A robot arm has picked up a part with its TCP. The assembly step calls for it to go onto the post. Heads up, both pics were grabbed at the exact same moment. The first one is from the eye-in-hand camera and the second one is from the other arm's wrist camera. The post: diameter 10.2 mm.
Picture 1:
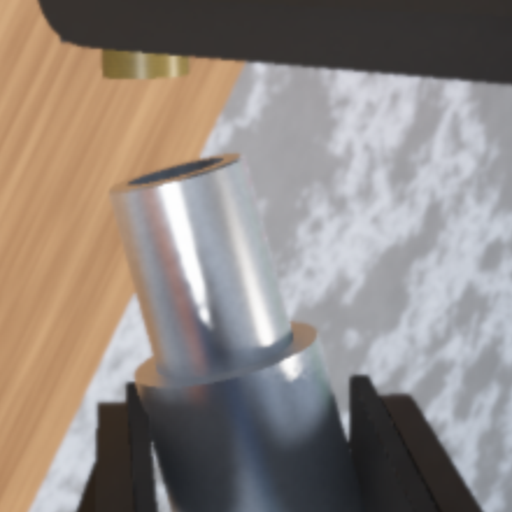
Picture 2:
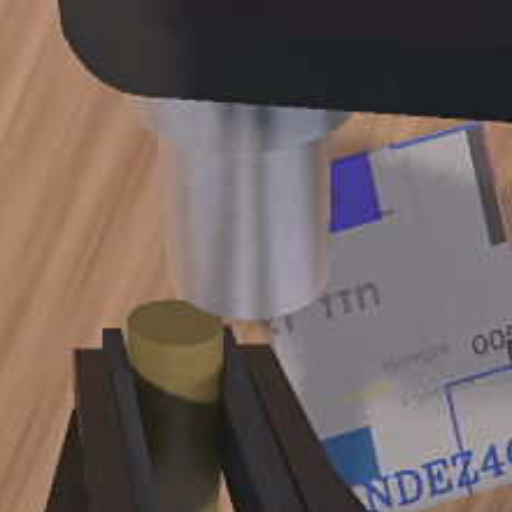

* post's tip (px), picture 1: [145, 75]
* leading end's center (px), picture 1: [175, 171]
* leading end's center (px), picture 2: [246, 268]
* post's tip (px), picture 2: [174, 321]
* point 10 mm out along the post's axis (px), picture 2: [175, 236]
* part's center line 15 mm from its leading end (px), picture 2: [242, 141]
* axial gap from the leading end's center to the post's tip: 10 mm
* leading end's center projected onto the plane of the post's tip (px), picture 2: [244, 357]
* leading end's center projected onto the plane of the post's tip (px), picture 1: [172, 81]
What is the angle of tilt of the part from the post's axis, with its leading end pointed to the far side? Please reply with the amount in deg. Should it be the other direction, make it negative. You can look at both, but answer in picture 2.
+13
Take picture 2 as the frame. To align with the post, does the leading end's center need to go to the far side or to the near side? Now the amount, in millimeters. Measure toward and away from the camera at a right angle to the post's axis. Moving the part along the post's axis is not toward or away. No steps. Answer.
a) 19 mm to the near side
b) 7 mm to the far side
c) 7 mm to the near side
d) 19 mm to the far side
b
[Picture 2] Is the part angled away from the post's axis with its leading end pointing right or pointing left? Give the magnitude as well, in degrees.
right, 3°
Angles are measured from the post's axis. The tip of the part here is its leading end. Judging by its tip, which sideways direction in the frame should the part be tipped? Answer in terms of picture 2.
Left
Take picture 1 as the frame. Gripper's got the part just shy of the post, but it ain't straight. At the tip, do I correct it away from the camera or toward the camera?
Toward
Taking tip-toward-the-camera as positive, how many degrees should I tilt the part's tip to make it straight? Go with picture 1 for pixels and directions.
3 degrees
